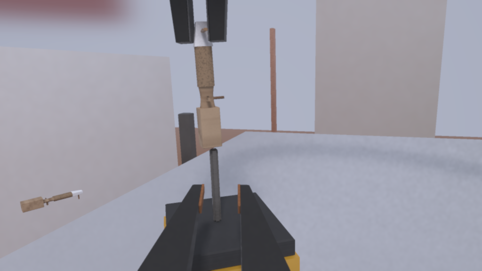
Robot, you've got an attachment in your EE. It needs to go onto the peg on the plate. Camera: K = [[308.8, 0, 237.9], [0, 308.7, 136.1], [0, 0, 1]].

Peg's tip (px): x=213, y=148
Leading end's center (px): x=210, y=145
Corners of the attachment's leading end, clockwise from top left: x=199, y=144, x=217, y=142, x=222, y=146, x=203, y=148
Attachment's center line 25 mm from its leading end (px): x=207, y=107
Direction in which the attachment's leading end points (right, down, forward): [0.06, 0.98, 0.20]
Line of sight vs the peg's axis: 76.6°
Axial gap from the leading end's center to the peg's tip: 1.8 mm
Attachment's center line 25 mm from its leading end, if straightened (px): x=208, y=106
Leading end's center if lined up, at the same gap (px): x=213, y=145

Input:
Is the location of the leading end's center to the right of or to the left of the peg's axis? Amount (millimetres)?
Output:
1.7 mm left

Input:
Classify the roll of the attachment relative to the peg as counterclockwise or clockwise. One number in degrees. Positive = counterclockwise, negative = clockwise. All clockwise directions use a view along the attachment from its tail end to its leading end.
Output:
4.9

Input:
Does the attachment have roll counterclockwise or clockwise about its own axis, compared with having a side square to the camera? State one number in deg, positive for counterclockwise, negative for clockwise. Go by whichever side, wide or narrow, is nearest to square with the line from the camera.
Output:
12.8

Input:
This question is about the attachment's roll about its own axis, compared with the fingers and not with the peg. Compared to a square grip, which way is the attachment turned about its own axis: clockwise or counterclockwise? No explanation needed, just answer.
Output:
Counterclockwise

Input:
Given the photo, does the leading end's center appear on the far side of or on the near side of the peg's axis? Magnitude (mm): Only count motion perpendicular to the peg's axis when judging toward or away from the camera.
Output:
Unclear from this view: somewhere between 9.0 mm to the near side and 3.0 mm to the far side. I'd look again from closer, or from another side.
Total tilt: 1.1°
